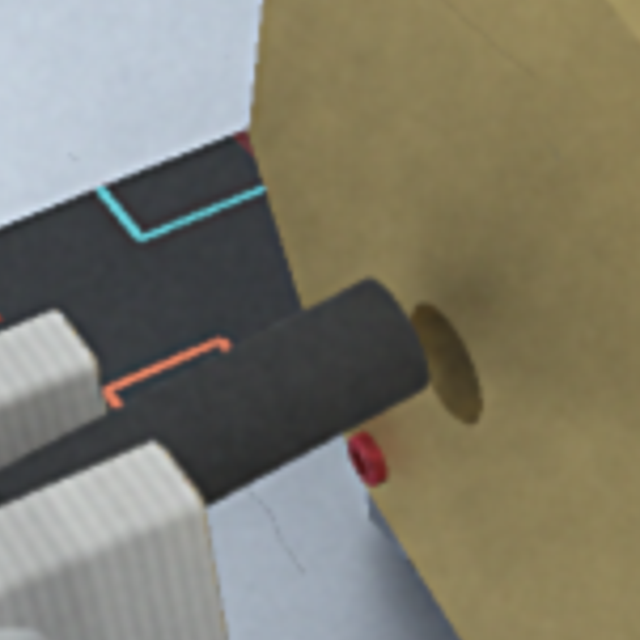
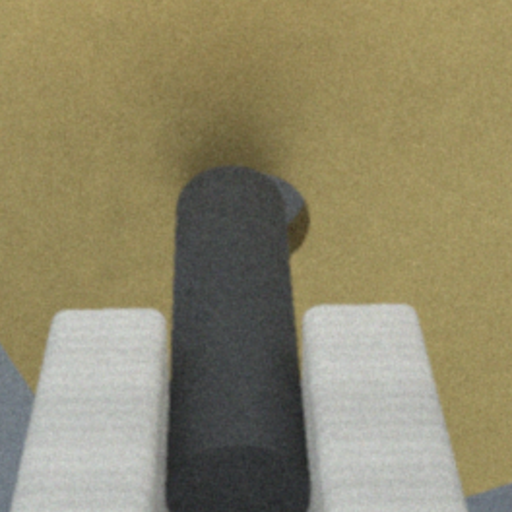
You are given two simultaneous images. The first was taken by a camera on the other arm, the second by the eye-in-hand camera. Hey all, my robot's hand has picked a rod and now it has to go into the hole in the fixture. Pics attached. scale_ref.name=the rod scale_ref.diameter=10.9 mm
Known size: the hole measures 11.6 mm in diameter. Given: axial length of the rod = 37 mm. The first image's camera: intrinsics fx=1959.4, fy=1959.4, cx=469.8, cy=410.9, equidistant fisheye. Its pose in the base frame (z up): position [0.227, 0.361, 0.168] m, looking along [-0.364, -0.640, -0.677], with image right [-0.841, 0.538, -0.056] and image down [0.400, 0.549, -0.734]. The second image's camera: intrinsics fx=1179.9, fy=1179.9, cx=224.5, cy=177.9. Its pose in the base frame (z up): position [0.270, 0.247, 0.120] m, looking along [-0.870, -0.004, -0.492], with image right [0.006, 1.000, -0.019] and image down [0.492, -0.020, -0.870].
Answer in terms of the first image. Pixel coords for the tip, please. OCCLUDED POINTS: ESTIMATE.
(395, 334)
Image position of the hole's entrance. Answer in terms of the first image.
(446, 364)
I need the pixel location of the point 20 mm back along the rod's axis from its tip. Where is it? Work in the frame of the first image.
(191, 441)
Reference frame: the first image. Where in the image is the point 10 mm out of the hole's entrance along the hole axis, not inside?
(346, 410)
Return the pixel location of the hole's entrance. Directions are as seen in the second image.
(254, 221)
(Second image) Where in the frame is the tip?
(230, 211)
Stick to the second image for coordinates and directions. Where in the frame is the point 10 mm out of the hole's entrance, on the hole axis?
(257, 276)
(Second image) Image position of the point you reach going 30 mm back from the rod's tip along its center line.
(236, 432)
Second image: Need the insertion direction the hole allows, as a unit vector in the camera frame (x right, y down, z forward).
[-0.01, -0.49, 0.87]
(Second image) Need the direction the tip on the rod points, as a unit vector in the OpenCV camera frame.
[-0.01, -0.55, 0.83]
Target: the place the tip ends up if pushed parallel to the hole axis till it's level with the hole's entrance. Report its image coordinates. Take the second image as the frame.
(230, 194)
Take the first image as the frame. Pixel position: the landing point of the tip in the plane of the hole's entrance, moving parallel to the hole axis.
(428, 319)
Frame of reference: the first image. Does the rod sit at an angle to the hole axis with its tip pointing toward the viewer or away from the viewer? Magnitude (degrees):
Toward, 3°
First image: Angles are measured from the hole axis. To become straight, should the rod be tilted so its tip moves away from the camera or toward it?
It should be tilted so its tip moves away from the camera.
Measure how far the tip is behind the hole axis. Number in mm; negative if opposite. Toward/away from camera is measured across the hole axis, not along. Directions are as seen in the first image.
-1
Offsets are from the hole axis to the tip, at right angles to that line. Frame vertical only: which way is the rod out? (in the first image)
Toward the top
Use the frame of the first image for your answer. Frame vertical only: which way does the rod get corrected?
Toward the bottom
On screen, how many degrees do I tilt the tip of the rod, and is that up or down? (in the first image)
3°, down
